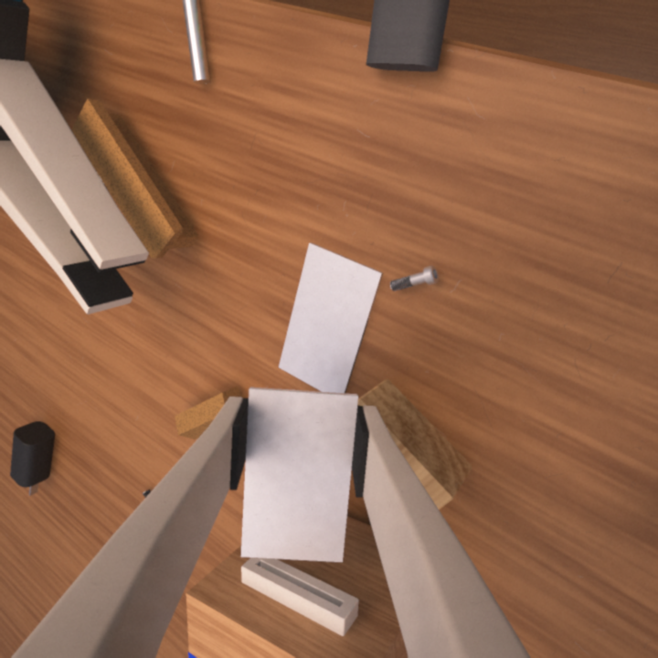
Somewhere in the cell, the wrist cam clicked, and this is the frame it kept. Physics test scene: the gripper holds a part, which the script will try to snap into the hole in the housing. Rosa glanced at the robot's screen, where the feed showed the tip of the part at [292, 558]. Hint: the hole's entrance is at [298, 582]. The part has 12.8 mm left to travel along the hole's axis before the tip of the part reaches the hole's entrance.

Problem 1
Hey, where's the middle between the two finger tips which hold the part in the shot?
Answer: [301, 430]
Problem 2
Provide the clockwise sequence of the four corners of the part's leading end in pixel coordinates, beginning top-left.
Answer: [241, 553], [342, 559], [342, 562], [240, 557]
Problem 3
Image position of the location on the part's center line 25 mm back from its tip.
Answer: [296, 500]
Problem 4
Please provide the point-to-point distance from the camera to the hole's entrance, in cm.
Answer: 22.9 cm
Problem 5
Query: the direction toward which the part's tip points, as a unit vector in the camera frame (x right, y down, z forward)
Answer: [-0.08, 0.98, 0.20]
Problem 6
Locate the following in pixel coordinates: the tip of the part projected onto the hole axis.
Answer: [298, 555]
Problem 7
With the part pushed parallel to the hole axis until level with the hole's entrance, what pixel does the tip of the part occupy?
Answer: [291, 584]
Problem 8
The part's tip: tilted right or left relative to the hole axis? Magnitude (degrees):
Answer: 3° left
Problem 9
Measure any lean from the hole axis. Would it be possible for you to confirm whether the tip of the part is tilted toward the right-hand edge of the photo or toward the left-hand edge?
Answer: It is tilted toward the left-hand edge.
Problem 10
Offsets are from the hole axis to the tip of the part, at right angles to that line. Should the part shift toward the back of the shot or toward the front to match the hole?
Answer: Toward the back
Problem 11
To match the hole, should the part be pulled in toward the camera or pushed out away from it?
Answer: Pushed out
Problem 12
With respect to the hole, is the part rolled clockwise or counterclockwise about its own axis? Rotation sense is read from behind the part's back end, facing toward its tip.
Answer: counterclockwise
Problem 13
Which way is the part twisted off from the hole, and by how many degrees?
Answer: Counterclockwise, 32°
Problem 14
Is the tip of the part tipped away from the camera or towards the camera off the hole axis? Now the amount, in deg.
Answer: 4° towards
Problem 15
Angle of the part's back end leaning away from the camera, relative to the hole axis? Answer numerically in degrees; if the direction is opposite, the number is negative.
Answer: 4
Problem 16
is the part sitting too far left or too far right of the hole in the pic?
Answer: too far left
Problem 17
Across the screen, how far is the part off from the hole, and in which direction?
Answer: 2.6 mm to the left
